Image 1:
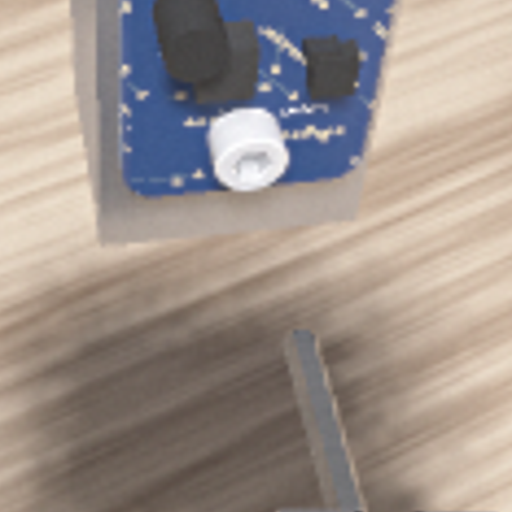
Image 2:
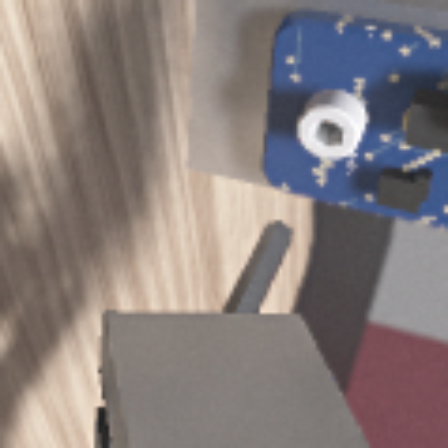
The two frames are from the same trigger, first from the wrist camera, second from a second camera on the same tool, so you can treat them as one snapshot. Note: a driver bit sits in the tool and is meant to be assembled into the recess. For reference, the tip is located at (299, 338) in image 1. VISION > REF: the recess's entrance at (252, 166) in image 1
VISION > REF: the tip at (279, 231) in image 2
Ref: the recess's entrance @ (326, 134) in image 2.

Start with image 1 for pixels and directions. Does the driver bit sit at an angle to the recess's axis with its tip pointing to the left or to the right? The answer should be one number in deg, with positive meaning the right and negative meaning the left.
0.3

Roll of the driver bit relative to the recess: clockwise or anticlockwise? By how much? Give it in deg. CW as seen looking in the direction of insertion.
Can't tell exactly from this view: probably between 13.0 deg clockwise and 20.0 deg anticlockwise. I'd look again from closer, or from another side.

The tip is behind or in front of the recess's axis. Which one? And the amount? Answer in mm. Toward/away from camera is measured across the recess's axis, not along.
in front, 0.1 mm

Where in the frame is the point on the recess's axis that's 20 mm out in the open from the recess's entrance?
(286, 288)

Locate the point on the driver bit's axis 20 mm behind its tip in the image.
(341, 493)

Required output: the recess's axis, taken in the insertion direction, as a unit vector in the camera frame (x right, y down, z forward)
[-0.14, -0.76, 0.64]

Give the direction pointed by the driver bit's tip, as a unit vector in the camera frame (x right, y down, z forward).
[-0.13, -0.76, 0.64]

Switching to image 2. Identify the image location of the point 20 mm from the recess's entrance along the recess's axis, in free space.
(293, 203)

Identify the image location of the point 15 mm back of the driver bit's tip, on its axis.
(247, 297)

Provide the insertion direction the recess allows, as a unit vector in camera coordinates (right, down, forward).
[0.47, -0.46, 0.75]

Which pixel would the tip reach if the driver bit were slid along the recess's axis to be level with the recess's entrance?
(327, 133)

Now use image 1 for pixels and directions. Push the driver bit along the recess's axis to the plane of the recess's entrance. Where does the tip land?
(250, 166)

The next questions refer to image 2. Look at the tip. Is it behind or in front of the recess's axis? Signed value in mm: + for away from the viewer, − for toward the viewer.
-0.2
